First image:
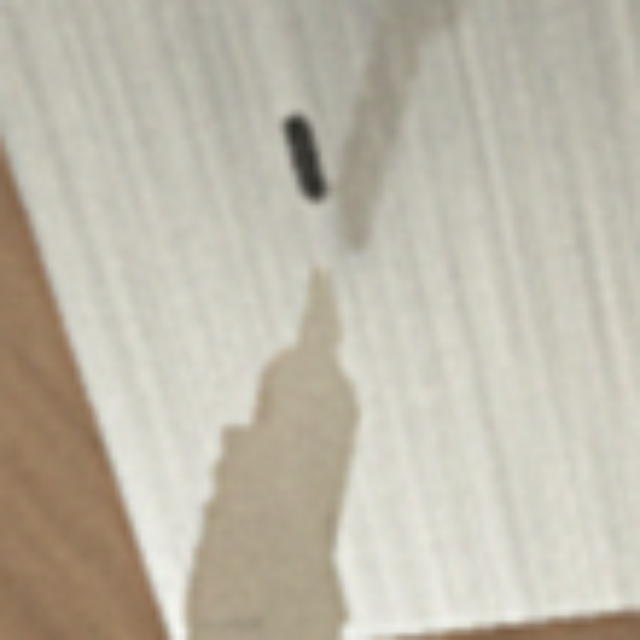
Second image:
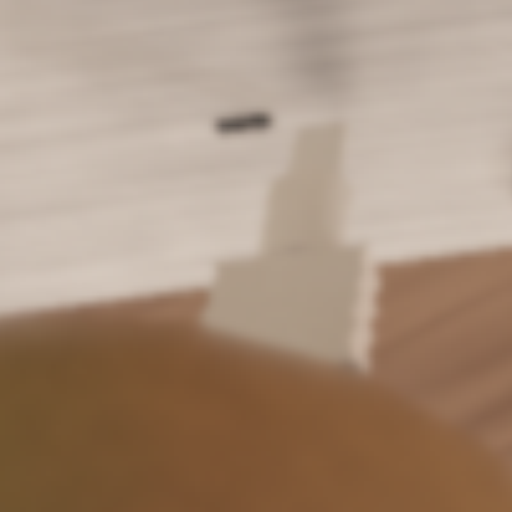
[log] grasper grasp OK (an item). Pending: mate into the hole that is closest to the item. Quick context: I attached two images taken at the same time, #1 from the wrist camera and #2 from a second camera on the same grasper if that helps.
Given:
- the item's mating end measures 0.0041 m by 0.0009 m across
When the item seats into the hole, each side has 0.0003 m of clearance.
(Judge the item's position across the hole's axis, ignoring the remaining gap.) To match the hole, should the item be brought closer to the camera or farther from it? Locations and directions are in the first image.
Closer
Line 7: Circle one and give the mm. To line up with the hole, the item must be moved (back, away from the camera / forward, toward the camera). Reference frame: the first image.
Forward, toward the camera, 5.9 mm
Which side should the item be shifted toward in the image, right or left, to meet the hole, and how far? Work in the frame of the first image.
Left, 2.4 mm
